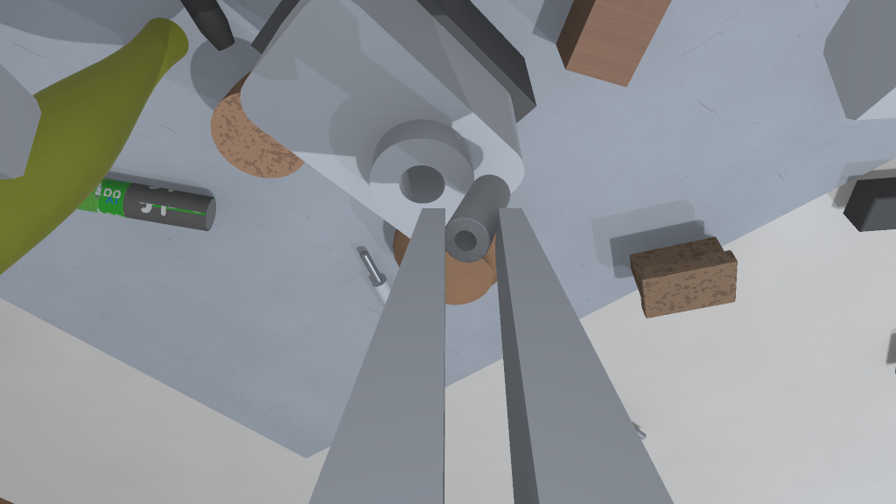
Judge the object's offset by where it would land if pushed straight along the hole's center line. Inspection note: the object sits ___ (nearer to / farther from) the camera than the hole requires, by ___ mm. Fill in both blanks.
Farther from, 1.0 mm
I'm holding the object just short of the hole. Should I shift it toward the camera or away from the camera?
I should shift it toward the camera.
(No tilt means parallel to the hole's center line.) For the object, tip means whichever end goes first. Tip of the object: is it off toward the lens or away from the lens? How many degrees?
Away from the lens, 14.9°
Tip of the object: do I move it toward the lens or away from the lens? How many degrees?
Toward the lens, 14.9°
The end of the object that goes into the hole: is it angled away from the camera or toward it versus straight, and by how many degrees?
Away from the camera, 14.9°
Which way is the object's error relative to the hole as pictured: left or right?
Right
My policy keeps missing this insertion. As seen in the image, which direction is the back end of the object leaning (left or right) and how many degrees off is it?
Left, 13.6 degrees
